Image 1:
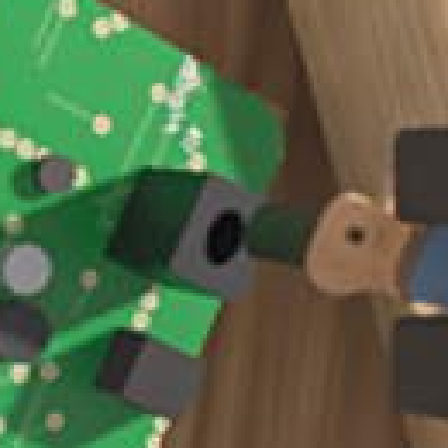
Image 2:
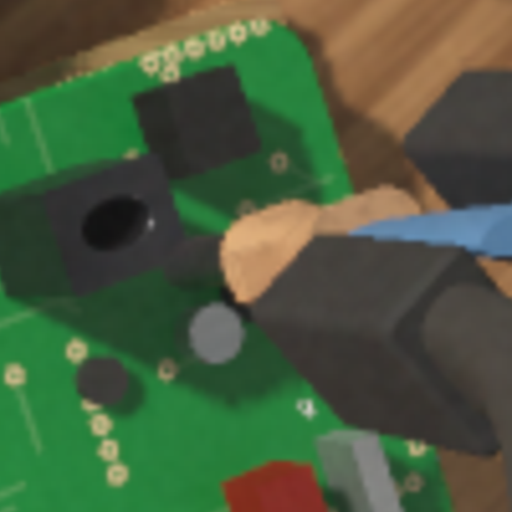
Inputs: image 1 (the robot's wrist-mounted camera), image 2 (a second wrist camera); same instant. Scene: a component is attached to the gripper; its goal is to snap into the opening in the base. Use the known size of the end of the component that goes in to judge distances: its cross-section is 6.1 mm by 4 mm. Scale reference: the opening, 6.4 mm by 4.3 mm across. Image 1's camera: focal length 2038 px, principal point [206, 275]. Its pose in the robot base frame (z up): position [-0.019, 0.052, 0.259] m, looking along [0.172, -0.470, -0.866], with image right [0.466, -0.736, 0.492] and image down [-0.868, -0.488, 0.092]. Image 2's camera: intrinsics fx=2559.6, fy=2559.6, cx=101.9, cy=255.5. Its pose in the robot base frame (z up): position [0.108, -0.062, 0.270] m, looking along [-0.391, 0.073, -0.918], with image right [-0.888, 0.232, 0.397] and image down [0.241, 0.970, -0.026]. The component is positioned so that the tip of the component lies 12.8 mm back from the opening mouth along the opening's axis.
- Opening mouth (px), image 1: [225, 237]
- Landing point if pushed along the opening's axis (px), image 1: [198, 221]
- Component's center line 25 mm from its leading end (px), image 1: [410, 255]

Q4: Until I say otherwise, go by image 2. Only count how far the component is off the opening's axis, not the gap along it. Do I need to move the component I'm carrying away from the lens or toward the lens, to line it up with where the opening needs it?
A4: I need to move it toward the lens.
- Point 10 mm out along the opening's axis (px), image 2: [167, 219]
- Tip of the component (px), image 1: [261, 230]
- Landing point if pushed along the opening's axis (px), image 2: [128, 266]
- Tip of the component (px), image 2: [194, 262]
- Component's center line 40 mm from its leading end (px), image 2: [458, 234]
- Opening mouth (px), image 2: [117, 224]
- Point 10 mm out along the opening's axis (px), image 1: [274, 245]

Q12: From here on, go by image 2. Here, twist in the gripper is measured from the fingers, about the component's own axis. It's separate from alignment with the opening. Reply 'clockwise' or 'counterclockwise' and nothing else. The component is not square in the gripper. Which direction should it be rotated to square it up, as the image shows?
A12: counterclockwise

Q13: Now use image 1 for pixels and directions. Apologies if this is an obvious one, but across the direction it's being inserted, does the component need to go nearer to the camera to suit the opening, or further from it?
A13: further

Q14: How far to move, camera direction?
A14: 3 mm away from the camera.
